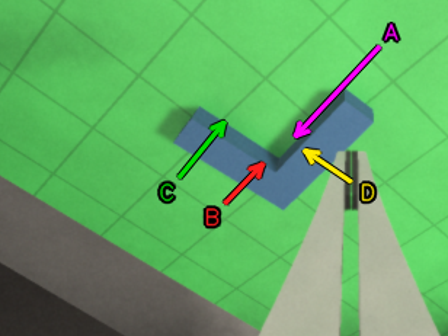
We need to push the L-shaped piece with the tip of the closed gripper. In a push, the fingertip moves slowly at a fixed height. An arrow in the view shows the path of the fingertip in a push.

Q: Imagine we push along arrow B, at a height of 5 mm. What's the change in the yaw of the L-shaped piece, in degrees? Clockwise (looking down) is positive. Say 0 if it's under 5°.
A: 0
